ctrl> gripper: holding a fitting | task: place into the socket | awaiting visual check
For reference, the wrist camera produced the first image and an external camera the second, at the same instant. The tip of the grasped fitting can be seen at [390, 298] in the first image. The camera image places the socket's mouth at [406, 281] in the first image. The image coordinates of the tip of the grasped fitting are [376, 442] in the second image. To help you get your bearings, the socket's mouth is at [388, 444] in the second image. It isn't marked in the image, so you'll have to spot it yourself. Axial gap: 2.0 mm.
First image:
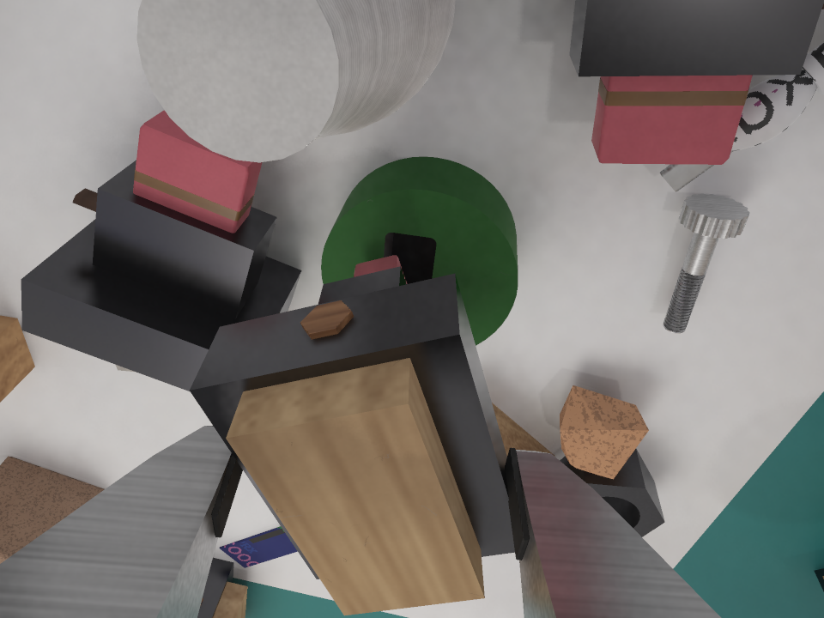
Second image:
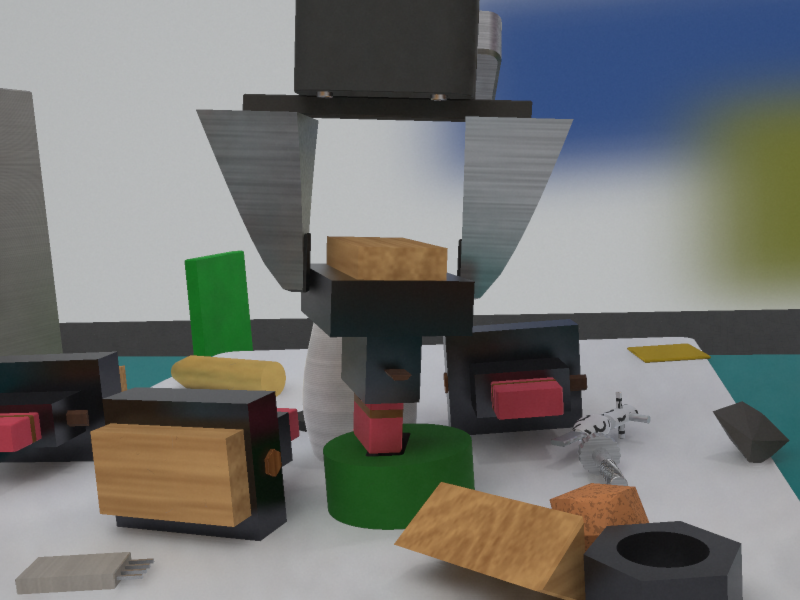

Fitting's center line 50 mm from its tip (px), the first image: [377, 450]
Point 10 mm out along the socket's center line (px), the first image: [401, 303]
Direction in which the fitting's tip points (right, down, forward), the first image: [0.03, -0.57, 0.82]
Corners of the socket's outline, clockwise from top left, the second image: [375, 433], [411, 432], [403, 455], [364, 456]
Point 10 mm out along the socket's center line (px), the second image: [386, 414]
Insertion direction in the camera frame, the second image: [0.07, 0.99, 0.12]
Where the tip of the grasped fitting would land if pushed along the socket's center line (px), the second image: [377, 448]
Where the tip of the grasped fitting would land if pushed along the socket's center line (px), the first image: [392, 293]
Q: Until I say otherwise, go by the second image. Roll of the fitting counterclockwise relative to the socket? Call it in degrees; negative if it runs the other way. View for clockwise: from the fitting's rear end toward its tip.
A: +21.0
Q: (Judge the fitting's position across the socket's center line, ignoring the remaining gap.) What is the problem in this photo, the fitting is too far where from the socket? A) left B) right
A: A
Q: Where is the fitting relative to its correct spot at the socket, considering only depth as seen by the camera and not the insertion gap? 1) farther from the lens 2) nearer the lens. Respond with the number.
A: 2
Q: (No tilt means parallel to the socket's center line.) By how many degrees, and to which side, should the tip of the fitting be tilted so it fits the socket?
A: 6.0° to the right
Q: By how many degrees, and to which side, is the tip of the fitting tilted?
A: 6.0° to the left
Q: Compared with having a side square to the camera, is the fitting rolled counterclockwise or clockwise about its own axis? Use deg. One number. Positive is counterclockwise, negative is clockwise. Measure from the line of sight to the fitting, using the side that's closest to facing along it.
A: +14.0
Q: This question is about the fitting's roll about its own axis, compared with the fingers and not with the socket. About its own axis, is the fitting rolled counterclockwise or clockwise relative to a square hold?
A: Counterclockwise
